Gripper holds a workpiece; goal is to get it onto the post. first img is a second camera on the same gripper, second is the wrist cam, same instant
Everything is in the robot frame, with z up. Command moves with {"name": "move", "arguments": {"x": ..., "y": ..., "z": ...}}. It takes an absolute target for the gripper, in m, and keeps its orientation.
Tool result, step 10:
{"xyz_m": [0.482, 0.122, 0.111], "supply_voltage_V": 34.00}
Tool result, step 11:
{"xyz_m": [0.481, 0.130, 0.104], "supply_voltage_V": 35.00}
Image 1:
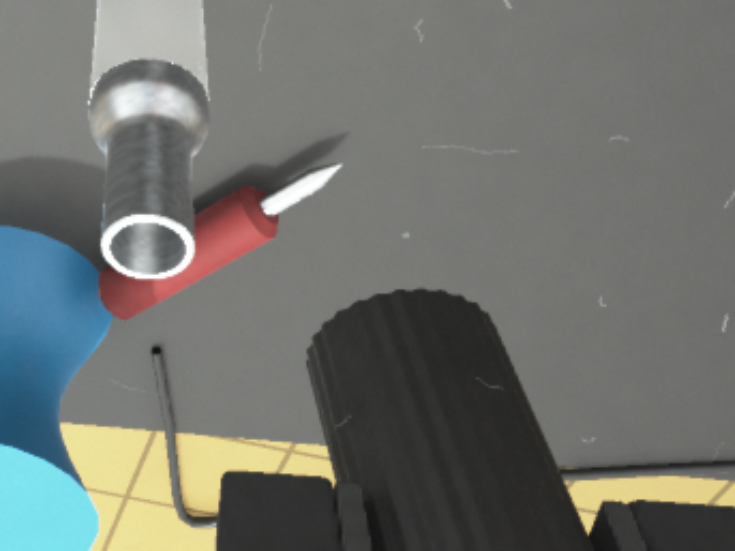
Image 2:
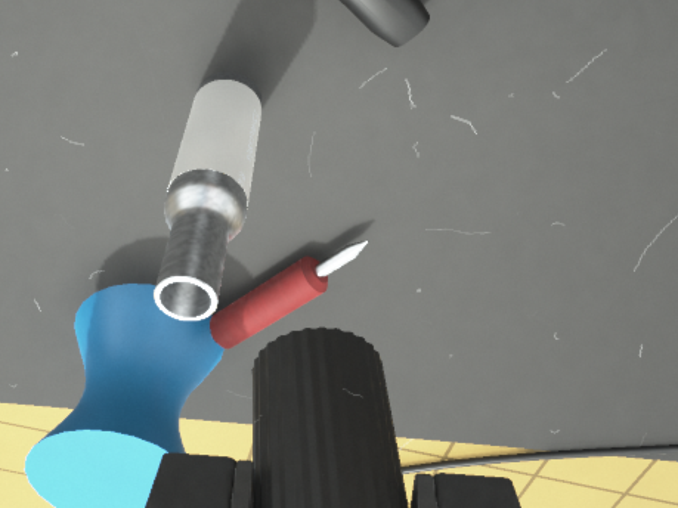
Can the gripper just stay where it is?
{"name": "move", "arguments": {"x": 0.481, "y": 0.130, "z": 0.104}}
